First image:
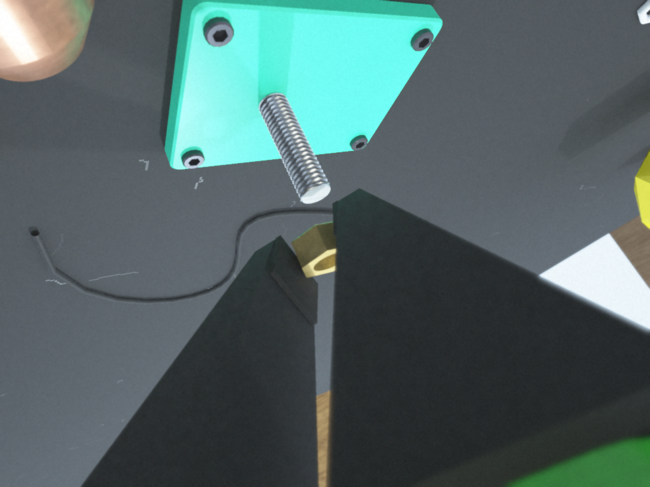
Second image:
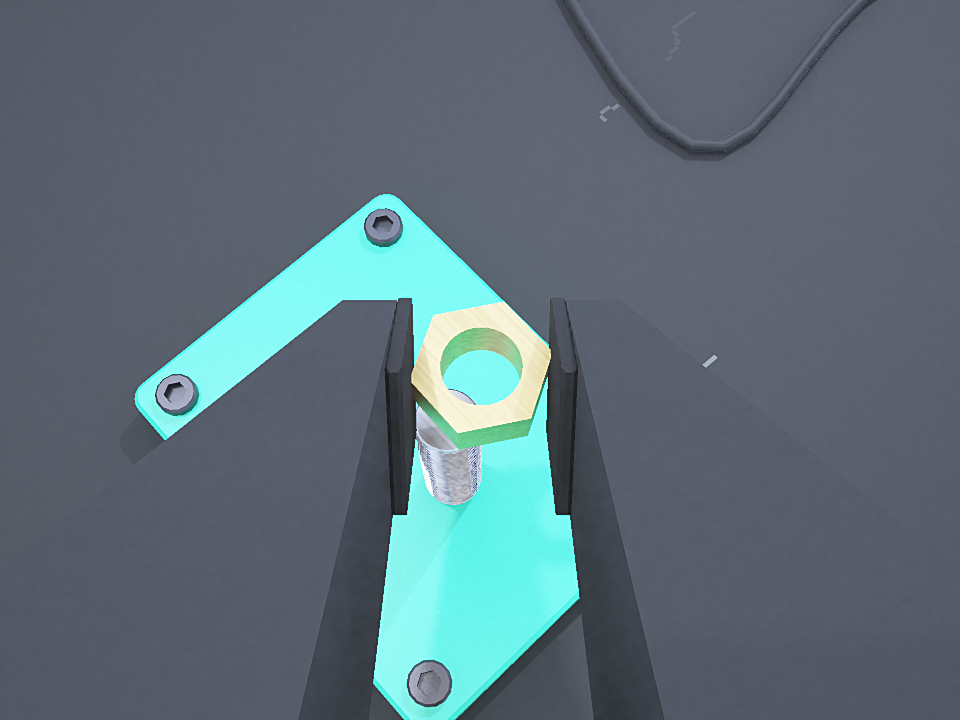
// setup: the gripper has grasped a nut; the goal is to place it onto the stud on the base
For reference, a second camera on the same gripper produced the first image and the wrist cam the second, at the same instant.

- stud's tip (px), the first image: (316, 194)
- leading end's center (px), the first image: (318, 236)
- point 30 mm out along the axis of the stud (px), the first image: (371, 309)
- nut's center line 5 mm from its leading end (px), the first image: (327, 254)
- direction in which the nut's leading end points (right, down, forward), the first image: [-0.39, -0.85, 0.36]
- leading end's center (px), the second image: (481, 386)
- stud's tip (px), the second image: (446, 419)
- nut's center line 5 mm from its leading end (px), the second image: (481, 371)
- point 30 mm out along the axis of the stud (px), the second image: (436, 320)
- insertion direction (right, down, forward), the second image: [0.00, 0.34, 0.94]
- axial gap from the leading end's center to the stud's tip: 9.1 mm
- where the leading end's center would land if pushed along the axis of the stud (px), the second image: (481, 412)
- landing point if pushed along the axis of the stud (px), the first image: (303, 204)

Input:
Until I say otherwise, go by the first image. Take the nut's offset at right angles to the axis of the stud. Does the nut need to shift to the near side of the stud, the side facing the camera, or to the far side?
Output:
near

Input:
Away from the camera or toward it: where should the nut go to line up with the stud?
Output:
Toward it

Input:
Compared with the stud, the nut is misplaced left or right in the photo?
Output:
Left

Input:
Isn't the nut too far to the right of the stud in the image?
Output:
No
